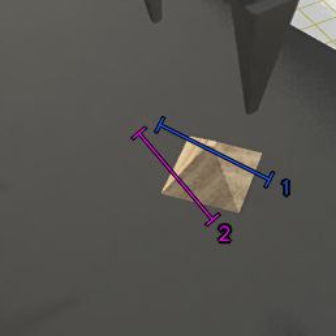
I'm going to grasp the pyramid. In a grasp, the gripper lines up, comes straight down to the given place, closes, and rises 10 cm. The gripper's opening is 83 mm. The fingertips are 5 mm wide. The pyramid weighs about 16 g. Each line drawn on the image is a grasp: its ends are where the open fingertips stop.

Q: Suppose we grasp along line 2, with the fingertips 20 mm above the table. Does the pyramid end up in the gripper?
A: No.
